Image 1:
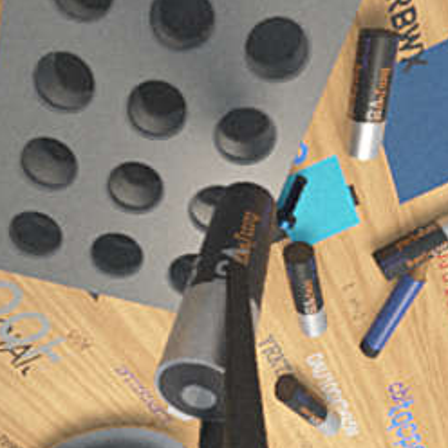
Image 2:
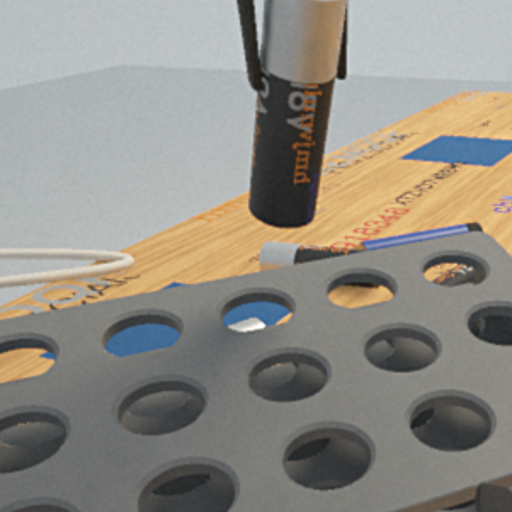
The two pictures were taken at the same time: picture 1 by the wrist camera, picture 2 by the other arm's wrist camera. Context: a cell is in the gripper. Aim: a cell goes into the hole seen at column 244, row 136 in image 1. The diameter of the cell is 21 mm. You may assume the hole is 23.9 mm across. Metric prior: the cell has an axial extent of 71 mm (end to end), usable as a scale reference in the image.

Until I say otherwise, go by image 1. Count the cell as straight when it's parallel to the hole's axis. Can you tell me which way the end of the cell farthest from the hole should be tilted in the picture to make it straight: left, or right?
Right
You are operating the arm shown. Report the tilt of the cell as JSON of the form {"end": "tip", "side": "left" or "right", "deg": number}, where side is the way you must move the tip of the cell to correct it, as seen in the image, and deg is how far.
{"end": "tip", "side": "left", "deg": 11}
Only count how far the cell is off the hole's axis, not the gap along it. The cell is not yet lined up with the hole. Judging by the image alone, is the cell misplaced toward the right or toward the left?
Toward the left
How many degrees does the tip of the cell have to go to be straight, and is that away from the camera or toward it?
4°, away from the camera
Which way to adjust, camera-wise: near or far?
Near.
